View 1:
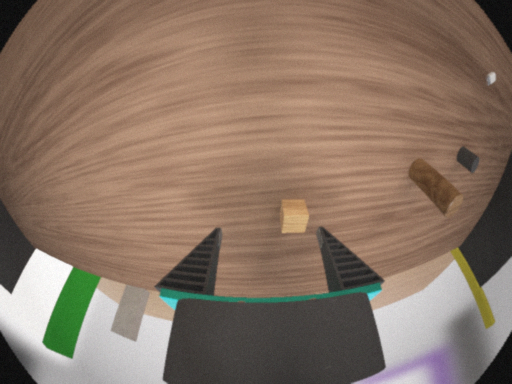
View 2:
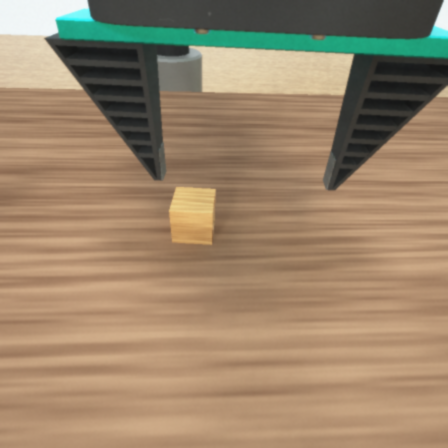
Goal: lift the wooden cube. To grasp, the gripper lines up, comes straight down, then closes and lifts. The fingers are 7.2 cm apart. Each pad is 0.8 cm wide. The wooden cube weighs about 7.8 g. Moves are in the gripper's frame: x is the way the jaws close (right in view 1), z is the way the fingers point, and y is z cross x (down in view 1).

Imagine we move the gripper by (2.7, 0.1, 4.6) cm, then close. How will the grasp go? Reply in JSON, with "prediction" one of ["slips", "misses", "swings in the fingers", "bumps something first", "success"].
{"prediction": "misses"}

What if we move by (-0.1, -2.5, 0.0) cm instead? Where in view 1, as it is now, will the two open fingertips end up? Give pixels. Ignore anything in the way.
(216, 206) and (323, 206)

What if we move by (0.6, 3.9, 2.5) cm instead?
(237, 238) and (308, 237)

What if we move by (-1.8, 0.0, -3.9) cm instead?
(186, 274) and (302, 277)

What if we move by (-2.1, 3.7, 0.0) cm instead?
(205, 256) and (284, 258)
